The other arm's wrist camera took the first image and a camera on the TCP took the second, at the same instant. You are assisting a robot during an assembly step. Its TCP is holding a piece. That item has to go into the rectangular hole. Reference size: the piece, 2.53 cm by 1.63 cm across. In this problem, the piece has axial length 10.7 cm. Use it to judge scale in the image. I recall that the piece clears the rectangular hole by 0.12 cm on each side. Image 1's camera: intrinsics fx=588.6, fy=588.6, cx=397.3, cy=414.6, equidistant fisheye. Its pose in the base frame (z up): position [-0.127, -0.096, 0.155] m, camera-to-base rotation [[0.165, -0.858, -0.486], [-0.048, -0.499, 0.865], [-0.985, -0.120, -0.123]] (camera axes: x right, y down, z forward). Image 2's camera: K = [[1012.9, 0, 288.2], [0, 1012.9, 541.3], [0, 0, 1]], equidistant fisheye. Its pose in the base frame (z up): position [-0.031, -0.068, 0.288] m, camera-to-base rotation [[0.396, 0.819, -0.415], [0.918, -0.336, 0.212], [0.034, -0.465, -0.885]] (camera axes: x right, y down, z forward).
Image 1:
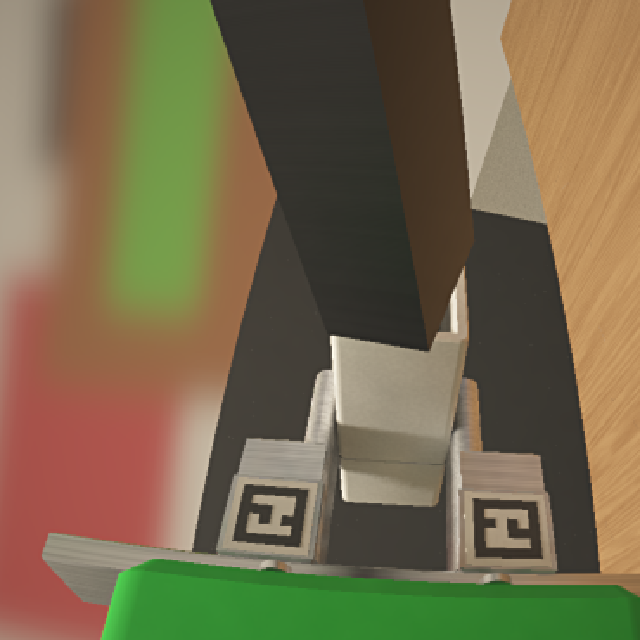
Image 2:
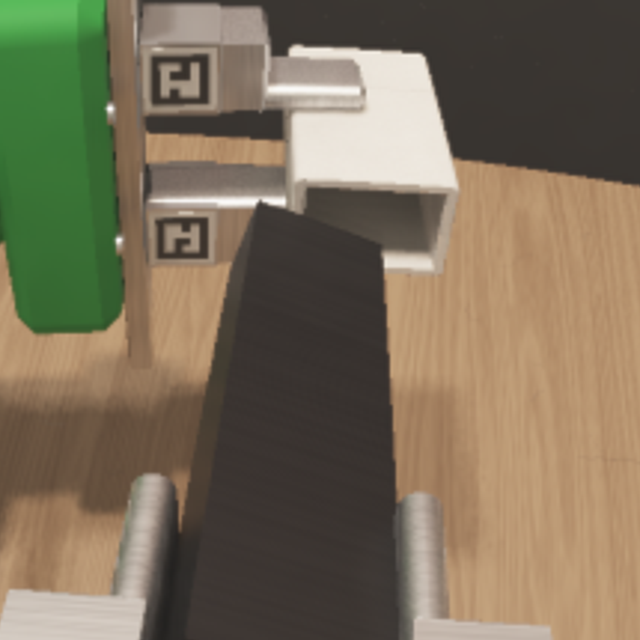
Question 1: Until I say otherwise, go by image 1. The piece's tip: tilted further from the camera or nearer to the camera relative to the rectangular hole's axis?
Further
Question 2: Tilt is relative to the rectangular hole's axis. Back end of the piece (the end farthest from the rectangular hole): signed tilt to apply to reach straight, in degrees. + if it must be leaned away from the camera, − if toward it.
4°
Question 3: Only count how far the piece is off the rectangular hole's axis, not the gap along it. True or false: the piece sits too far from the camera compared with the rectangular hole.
False
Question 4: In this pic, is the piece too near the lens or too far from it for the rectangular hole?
Too near
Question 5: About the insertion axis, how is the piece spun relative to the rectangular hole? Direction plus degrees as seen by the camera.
CW 18°
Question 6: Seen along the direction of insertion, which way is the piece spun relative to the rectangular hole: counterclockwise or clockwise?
It's spun clockwise.
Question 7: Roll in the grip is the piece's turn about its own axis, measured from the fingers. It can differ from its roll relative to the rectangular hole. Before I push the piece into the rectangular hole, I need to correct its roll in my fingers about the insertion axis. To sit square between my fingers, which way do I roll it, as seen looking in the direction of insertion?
Counterclockwise
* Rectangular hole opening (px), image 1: (403,276)
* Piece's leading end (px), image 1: (404,284)
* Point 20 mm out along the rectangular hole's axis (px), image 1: (408,184)
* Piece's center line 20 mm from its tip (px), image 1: (383,181)
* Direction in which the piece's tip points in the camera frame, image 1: [0.15, 0.55, 0.82]
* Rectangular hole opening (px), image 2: (371,229)
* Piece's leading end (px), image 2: (305,256)
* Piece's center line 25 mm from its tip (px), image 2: (300,322)
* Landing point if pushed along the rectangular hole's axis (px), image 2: (303,227)
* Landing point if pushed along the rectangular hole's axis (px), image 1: (402,326)
